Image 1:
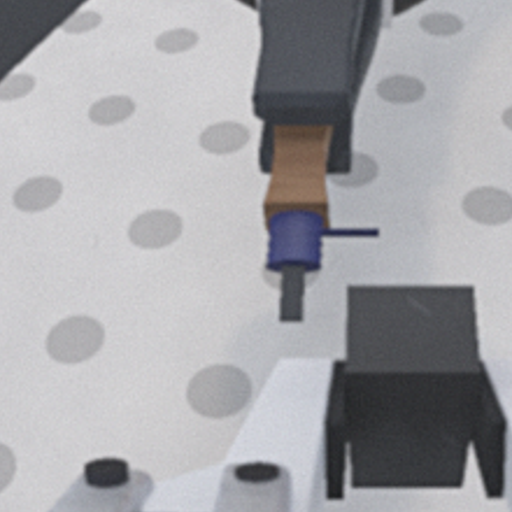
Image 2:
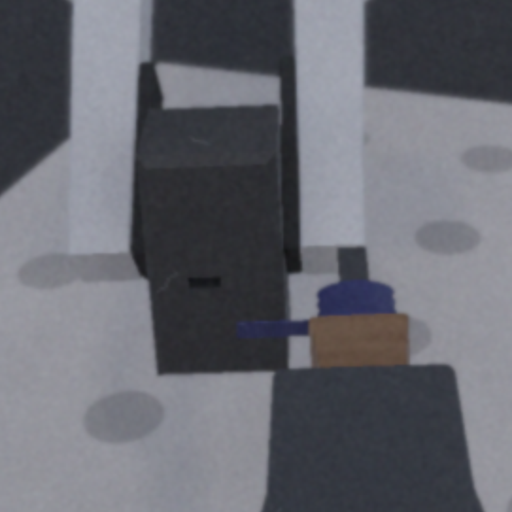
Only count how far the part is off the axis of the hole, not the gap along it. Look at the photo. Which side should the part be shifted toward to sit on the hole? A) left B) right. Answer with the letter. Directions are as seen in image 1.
B

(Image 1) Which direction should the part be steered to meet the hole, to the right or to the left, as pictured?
It should be steered to the right.

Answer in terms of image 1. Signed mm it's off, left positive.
19.4 mm

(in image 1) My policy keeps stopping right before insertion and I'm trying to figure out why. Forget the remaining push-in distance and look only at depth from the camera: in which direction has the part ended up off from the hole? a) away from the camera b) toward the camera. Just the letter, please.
b

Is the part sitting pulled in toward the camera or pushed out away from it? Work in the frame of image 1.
Pulled in toward the camera, 4.7 mm.
